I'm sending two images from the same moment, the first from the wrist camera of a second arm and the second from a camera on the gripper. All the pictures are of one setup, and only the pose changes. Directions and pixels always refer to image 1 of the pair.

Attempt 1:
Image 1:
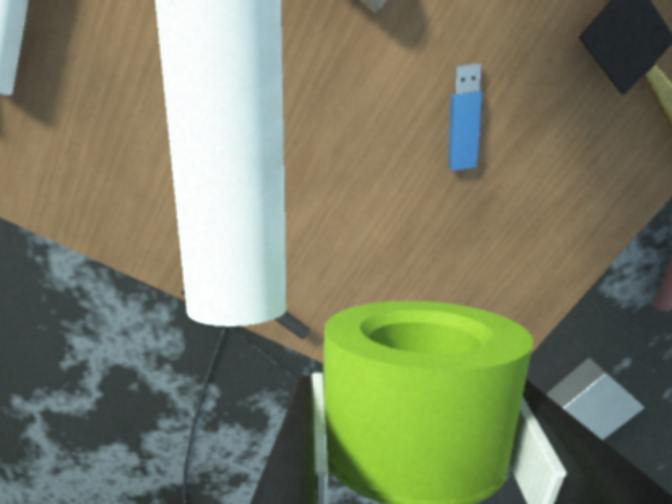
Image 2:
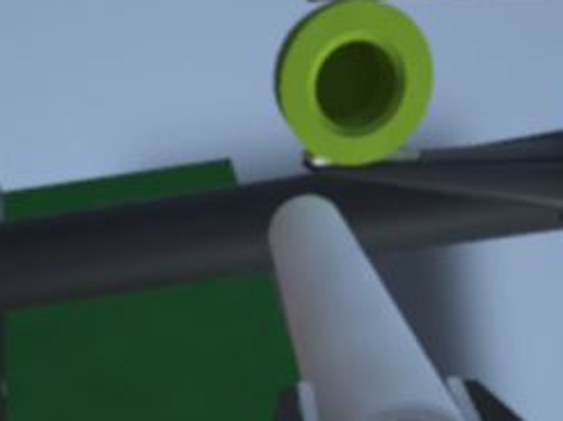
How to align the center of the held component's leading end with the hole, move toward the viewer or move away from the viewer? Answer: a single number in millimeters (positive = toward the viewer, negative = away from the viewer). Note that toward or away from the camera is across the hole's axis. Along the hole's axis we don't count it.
8

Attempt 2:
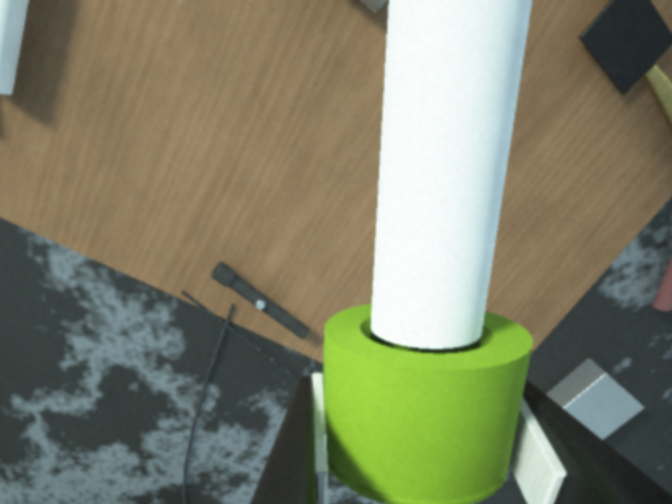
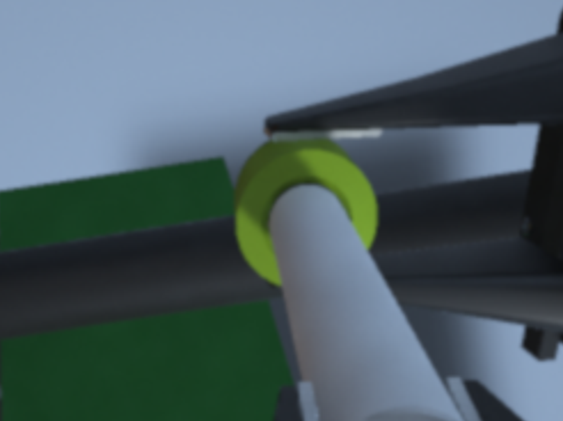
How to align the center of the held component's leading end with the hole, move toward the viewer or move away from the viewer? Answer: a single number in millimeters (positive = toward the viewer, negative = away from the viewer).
0
